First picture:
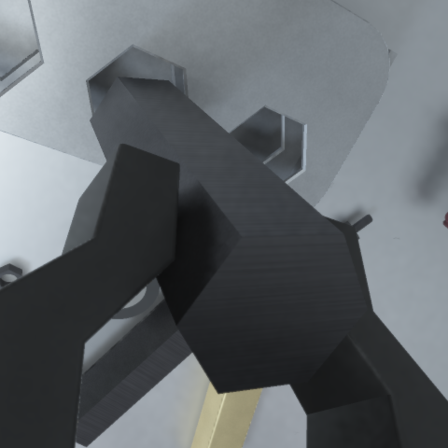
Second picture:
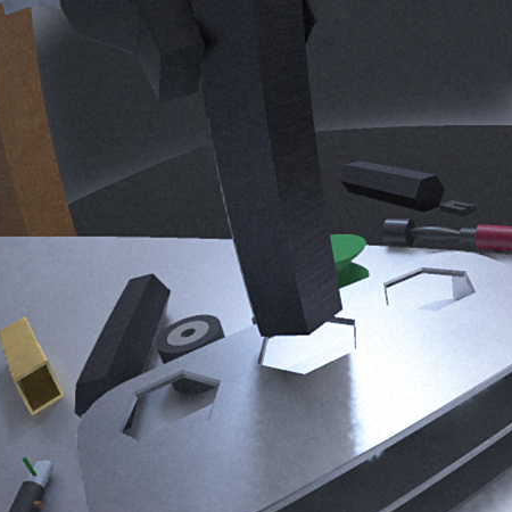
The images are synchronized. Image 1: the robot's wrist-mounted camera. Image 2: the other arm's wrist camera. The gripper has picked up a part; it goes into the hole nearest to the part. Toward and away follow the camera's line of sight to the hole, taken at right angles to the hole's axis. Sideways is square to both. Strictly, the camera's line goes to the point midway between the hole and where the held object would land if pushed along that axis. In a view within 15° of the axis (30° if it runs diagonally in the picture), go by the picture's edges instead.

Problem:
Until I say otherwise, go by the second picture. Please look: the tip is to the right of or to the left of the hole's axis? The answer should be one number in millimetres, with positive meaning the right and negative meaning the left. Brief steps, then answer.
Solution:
Tip at (296, 311), hole at (307, 340)
Gap along the axis ≈ 8.6 mm
Pushed straight in, it lands at (302, 336)
Its miss has a component of 4.1 px to the left
Scale that way ≈ 3.36 px/mm
Offset = 4.1 / 3.36 = 1.2 mm
=> -1.2
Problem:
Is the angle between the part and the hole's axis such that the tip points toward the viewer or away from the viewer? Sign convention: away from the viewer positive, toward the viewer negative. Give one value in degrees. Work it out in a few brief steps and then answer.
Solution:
If it were straight, the part would be seen about 63° from end-on
It's seen about 59° from end-on
Its back end leans 63 - 59 = 4° toward the viewer, so its tip points away from the viewer
=> 4
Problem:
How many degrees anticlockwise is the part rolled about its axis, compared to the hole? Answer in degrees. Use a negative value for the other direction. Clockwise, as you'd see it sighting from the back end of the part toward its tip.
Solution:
19
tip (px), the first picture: (140, 122)
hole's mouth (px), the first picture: (140, 102)
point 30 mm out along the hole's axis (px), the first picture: (158, 137)
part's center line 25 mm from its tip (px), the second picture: (278, 231)
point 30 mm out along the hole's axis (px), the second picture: (285, 244)
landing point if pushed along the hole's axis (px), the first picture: (136, 113)
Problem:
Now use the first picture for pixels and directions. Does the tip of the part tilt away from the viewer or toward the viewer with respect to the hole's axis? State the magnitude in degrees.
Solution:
away, 1°
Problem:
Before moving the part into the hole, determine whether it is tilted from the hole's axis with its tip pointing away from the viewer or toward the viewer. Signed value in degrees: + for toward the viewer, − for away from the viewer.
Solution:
-1
